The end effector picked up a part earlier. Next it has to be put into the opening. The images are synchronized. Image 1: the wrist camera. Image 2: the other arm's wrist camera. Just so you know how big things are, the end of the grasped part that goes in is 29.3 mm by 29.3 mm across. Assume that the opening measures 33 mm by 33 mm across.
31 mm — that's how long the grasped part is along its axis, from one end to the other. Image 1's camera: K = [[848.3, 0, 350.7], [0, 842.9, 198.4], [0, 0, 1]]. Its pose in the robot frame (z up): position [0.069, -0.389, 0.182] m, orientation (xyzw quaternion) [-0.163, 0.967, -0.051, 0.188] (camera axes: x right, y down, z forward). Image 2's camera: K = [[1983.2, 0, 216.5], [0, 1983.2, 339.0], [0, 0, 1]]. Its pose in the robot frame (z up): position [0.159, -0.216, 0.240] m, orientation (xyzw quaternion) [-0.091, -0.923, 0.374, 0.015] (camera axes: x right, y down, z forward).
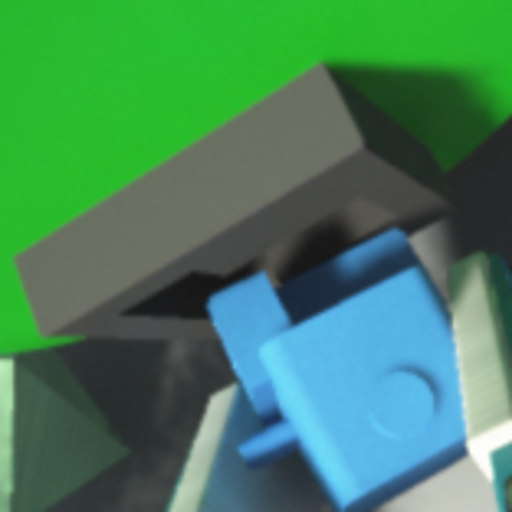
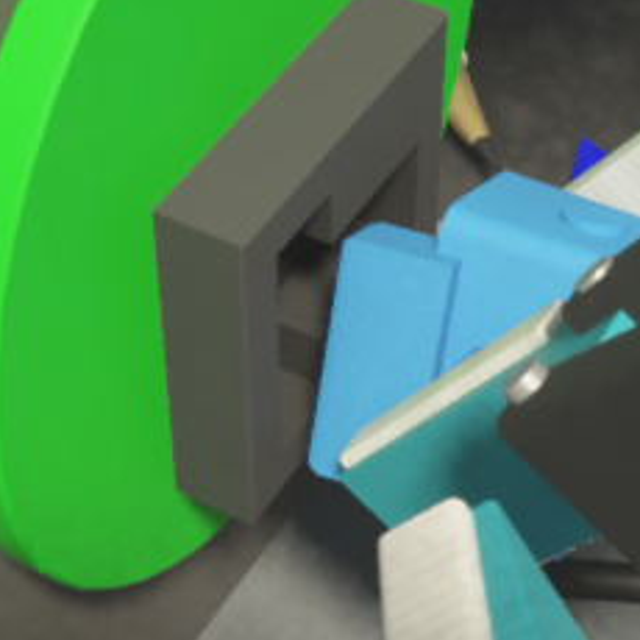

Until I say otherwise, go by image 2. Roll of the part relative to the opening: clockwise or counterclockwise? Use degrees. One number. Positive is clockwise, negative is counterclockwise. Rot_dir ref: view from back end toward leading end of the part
26
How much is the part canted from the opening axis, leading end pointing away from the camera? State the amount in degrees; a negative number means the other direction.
-1
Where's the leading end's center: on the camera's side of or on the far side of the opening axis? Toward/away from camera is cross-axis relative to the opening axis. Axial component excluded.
Far side
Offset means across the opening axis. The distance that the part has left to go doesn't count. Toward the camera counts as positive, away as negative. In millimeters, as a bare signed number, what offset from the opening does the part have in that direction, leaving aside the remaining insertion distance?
-5.4
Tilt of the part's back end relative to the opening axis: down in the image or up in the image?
Up
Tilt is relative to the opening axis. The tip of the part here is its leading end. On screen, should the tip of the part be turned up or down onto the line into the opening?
up
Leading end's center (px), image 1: (309, 285)
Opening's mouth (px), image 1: (280, 264)
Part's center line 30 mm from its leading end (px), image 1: (412, 473)
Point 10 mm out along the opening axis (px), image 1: (309, 329)
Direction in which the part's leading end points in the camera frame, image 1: [-0.47, -0.80, 0.37]
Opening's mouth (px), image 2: (350, 272)
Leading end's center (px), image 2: (371, 321)
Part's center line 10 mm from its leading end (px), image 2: (448, 343)
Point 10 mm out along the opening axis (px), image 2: (424, 302)
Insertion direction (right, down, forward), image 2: [-0.84, -0.36, 0.39]
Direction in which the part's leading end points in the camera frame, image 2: [-0.89, -0.27, 0.38]
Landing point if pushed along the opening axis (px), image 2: (350, 312)
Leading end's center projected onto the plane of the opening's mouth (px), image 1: (301, 268)
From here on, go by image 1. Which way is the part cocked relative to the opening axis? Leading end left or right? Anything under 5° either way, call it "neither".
neither
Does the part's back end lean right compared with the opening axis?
Yes
